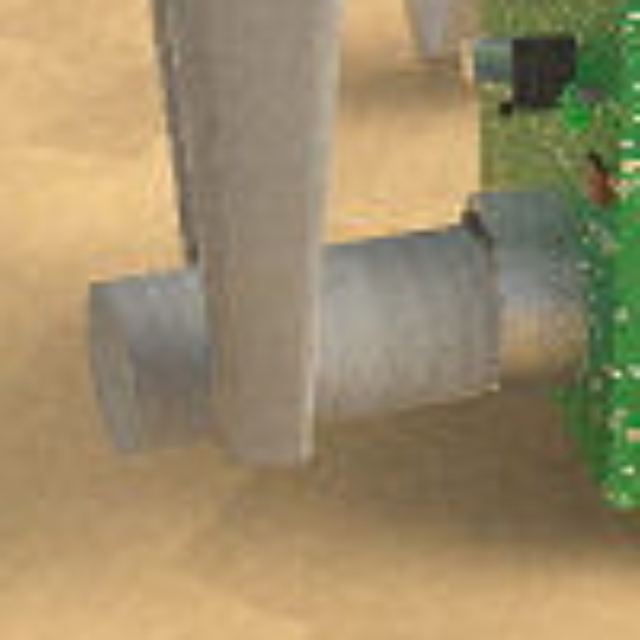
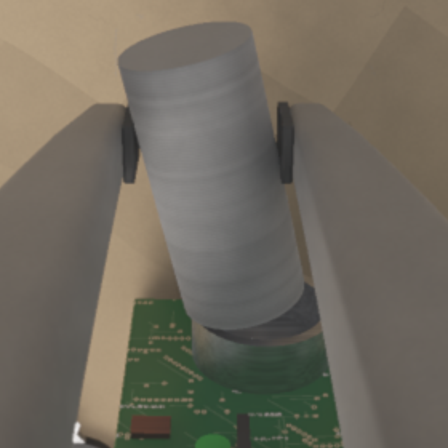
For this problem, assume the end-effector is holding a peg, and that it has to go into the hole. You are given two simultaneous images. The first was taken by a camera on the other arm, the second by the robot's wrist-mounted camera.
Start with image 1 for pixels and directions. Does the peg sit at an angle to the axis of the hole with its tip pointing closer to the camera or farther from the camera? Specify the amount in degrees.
12 deg farther

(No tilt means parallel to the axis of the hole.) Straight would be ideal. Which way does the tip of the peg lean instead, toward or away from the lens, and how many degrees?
Away from the lens, 12°

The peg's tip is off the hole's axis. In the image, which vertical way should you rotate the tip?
Down

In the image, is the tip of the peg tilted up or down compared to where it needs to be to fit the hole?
up

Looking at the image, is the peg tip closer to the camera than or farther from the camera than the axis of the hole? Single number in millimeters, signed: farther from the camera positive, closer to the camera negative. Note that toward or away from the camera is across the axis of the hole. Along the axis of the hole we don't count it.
-3.8

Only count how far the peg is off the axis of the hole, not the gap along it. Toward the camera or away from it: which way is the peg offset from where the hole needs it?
Toward

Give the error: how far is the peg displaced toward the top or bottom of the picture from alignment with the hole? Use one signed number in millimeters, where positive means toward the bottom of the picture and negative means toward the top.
+2.1 mm

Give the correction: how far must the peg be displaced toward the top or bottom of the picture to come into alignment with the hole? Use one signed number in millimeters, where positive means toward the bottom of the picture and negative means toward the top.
-2.1 mm
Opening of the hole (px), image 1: x=479, y=294
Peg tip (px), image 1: x=466, y=309
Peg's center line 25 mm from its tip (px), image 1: x=311, y=335
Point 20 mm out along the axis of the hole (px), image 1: x=350, y=305
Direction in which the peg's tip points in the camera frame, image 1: [0.95, -0.14, 0.28]
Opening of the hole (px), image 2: x=264, y=304
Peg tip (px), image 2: x=244, y=292
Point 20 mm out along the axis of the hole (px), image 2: x=266, y=222
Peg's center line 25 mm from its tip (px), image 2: x=219, y=190
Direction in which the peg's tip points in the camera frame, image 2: [0.22, 0.93, 0.31]
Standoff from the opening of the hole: 2.9 mm
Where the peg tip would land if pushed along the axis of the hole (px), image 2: x=243, y=304
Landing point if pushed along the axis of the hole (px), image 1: x=485, y=307
